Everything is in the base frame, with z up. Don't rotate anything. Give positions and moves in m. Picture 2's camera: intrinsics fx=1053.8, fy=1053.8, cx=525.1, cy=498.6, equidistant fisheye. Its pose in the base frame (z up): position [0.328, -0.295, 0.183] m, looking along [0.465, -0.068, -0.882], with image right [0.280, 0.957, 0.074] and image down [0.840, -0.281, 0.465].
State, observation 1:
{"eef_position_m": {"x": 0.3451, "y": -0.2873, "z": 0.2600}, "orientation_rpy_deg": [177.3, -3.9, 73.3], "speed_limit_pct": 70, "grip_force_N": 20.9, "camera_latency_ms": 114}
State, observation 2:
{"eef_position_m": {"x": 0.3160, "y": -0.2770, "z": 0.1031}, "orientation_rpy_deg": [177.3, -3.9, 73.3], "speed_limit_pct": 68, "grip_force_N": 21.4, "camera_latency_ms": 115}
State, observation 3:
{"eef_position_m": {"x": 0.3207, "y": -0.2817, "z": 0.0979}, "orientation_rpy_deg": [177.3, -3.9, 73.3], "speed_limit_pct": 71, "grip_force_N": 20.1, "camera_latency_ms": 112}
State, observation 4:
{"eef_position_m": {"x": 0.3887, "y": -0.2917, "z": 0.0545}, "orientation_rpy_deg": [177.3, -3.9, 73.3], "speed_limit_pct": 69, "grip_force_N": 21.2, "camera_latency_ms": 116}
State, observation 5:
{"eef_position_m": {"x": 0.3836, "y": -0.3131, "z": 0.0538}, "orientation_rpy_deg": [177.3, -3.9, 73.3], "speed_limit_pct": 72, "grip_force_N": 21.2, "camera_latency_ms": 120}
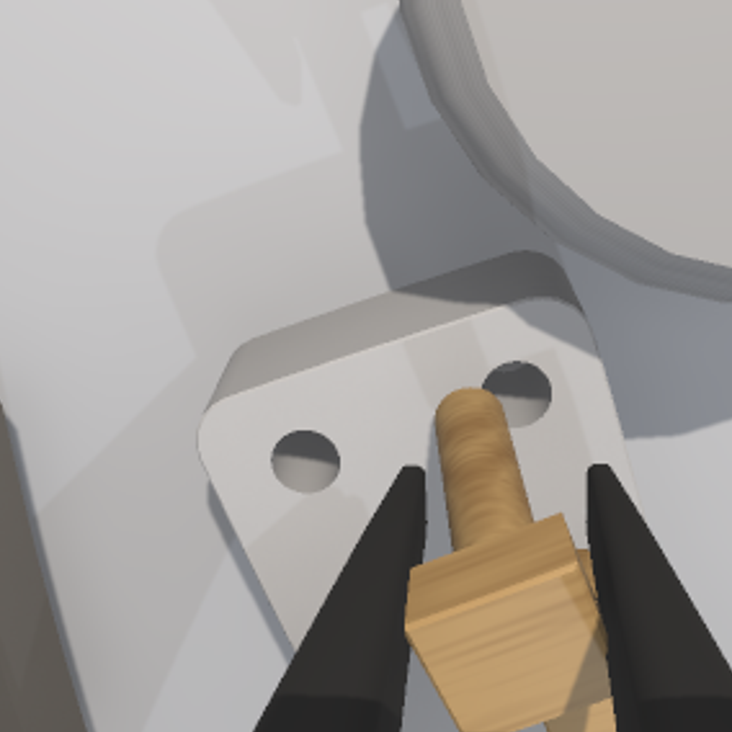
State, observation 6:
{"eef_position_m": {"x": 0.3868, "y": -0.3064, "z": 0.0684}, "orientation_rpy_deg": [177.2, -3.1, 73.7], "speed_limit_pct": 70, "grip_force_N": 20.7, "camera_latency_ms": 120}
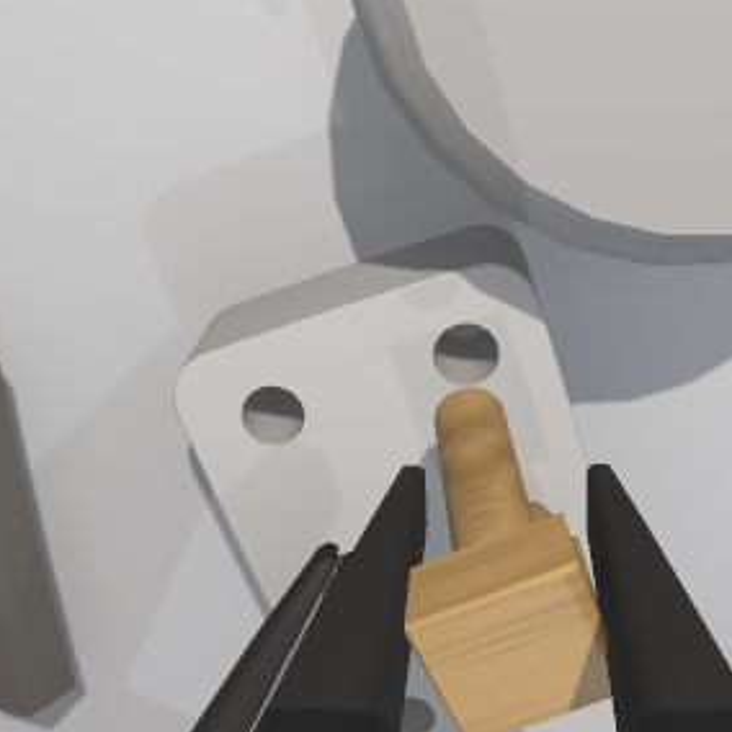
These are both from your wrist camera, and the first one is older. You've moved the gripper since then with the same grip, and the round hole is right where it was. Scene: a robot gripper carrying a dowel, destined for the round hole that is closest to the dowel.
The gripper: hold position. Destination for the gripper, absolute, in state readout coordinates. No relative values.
{"x": 0.3868, "y": -0.3064, "z": 0.0684}
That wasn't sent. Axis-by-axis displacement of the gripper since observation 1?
{"x": 0.0417, "y": -0.0191, "z": -0.1916}
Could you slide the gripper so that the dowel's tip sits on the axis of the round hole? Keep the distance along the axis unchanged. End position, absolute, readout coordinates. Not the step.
{"x": 0.3839, "y": -0.3054, "z": 0.0684}
